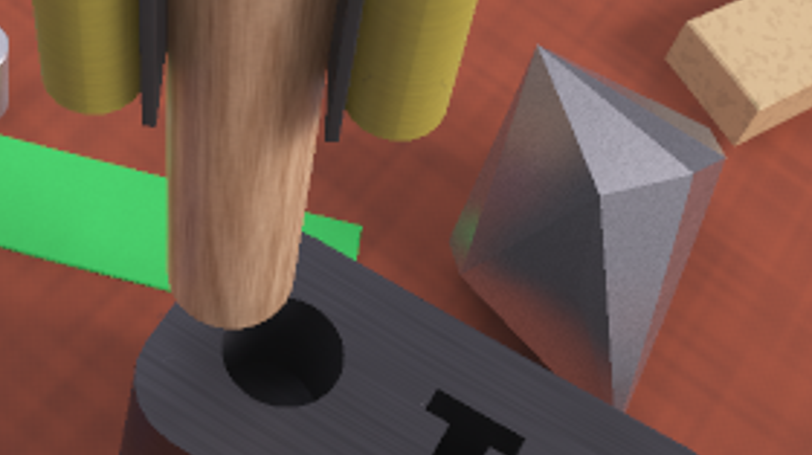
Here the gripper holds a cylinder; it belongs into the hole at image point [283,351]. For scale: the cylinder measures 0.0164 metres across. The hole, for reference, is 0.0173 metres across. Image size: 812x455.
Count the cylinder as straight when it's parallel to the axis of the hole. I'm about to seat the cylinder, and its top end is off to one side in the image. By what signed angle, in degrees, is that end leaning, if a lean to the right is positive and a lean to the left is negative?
-5°
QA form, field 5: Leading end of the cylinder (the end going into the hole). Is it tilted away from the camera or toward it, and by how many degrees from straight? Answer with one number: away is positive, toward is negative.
4°
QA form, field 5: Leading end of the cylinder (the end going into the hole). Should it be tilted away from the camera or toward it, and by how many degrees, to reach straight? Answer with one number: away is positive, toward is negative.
-4°
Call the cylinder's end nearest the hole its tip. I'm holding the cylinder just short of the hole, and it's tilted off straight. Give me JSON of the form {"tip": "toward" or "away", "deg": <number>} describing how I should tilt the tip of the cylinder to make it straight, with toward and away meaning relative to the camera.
{"tip": "toward", "deg": 4}
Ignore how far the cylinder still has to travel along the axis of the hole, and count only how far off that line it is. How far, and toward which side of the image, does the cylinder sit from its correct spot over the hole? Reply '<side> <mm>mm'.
left 10mm
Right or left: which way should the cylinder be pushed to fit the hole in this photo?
It should be pushed to the right.
